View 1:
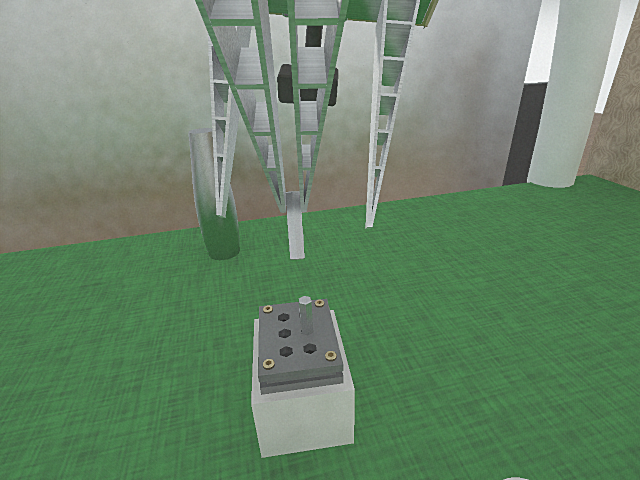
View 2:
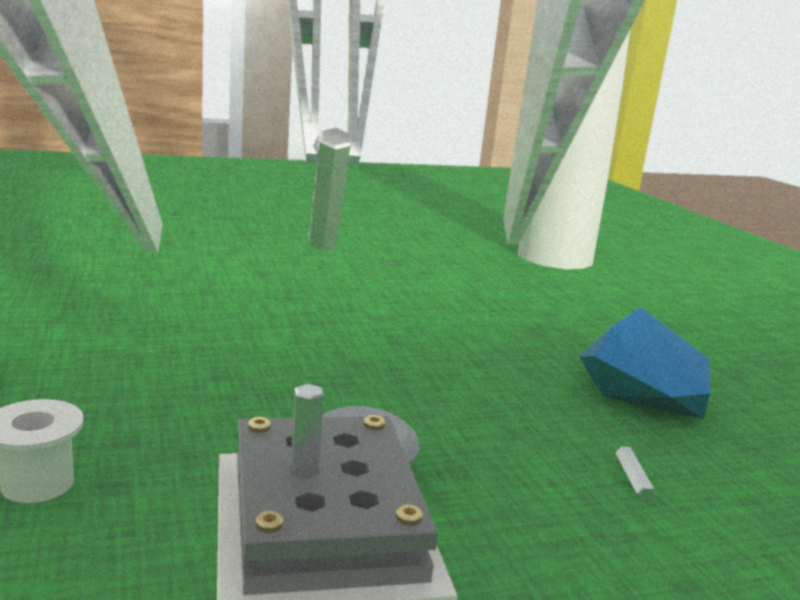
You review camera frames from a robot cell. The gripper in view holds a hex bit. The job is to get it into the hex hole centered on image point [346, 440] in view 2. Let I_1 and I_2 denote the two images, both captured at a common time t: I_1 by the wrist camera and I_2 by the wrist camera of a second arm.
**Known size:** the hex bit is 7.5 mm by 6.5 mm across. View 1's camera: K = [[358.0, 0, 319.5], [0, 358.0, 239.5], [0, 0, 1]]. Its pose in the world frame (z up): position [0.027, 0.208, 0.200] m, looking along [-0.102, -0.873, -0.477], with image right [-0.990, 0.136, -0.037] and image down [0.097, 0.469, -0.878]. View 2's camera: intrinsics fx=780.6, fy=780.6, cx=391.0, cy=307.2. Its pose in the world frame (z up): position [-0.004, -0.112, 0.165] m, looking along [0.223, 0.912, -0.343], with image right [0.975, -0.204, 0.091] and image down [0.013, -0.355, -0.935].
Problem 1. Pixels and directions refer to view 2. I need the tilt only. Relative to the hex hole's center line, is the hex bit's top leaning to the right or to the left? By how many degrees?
3° right
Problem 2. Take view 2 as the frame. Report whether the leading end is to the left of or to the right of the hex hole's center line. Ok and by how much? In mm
10 mm left
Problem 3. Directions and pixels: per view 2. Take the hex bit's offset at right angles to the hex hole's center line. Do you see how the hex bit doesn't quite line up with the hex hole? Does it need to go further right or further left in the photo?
It needs to go further right.
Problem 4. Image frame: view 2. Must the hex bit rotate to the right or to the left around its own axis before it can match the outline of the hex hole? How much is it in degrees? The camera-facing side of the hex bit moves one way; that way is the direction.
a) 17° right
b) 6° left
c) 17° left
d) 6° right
d
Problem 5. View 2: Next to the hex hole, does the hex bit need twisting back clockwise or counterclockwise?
counterclockwise
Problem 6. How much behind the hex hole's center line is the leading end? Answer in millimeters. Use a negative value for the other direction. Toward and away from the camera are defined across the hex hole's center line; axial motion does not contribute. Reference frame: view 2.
-3
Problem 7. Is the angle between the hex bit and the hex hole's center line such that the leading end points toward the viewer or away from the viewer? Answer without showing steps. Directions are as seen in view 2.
Away
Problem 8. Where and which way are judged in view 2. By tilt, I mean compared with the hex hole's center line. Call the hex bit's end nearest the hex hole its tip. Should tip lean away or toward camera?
toward
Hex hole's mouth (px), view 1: (286, 351)
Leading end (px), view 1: (297, 259)
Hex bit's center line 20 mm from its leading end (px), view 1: (294, 215)
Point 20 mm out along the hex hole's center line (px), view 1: (282, 322)
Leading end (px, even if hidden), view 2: (322, 242)
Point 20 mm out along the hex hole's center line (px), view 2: (351, 372)
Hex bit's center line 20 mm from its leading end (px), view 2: (330, 177)
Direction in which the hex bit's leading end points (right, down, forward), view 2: [-0.15, 0.66, 0.74]
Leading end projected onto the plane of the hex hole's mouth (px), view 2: (309, 443)
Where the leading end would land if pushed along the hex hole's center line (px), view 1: (304, 347)
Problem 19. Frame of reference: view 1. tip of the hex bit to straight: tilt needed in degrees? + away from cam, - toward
+28°
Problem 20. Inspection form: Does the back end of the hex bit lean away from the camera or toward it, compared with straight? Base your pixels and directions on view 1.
The back end leans 28° away from the camera.
